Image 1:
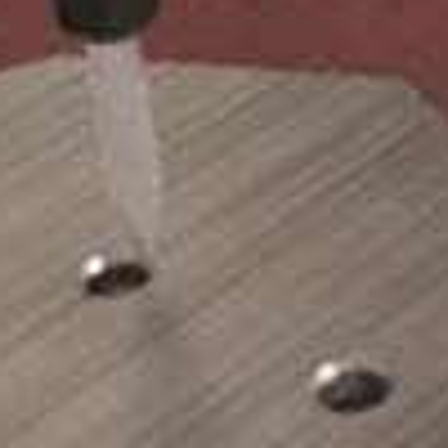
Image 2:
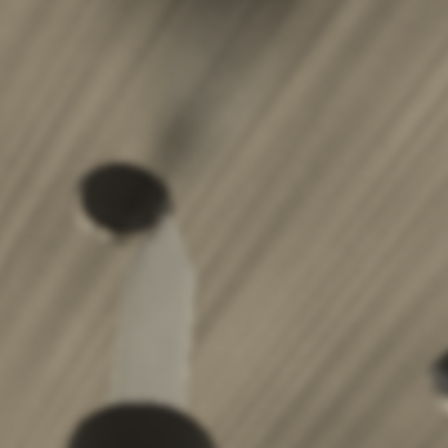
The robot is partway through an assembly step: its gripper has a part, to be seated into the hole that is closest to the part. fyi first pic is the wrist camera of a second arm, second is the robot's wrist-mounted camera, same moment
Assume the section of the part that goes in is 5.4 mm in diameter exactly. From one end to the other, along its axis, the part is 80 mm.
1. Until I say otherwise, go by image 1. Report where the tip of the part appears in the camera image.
(146, 256)
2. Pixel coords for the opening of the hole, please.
(114, 275)
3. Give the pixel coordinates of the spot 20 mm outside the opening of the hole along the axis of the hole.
(80, 113)
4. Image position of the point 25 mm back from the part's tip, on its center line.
(113, 49)
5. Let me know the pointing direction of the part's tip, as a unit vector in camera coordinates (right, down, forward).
[0.08, 0.88, 0.46]
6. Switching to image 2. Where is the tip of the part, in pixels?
(166, 218)
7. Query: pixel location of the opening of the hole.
(121, 205)
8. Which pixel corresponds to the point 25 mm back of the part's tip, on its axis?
(145, 418)
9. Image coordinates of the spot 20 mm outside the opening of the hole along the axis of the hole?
(91, 356)
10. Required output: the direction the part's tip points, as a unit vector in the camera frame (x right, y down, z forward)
[0.03, -0.76, 0.65]
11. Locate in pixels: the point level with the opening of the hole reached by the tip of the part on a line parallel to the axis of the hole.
(168, 202)
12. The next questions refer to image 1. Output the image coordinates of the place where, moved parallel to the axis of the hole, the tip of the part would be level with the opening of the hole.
(150, 274)
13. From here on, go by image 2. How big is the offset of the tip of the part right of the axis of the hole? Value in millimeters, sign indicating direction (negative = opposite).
3.7
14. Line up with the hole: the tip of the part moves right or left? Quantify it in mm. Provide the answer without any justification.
Left, 3.7 mm
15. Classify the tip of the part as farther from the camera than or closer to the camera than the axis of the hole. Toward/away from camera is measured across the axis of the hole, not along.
Closer
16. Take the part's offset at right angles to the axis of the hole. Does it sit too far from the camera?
No.
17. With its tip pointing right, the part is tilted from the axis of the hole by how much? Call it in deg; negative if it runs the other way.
-2.2
